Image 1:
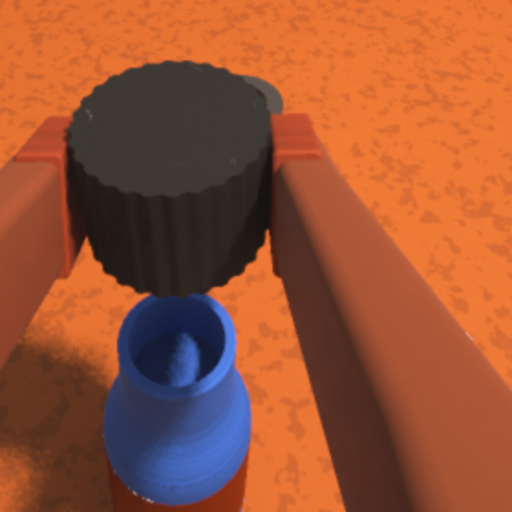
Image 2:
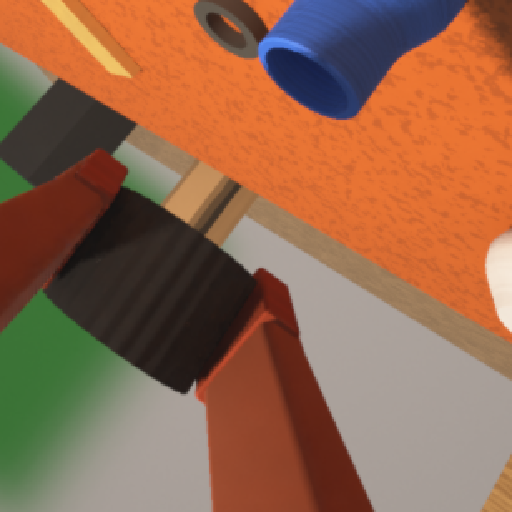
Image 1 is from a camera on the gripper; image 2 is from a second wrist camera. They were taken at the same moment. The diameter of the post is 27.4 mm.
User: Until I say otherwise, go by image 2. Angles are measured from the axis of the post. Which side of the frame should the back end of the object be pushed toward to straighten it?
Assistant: Left
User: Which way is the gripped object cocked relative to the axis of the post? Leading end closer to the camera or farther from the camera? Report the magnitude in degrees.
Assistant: closer, 1°
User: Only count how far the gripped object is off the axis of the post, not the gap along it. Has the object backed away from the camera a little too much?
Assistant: No
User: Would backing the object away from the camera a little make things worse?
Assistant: No
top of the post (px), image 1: (177, 338)
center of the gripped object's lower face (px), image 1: (178, 218)
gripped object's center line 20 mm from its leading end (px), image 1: (172, 141)
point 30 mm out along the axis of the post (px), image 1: (176, 254)
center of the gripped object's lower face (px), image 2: (186, 234)
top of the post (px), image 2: (305, 81)
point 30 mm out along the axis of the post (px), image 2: (227, 184)
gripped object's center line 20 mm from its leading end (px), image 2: (129, 318)
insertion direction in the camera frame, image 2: [0.60, -0.75, 0.26]
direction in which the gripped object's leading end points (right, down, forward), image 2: [0.56, -0.79, 0.25]
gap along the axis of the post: 44.3 mm
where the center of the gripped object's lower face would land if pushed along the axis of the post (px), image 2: (308, 76)
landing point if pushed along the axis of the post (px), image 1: (179, 350)
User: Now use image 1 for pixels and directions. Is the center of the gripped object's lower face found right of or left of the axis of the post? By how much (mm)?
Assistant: right, 0.6 mm
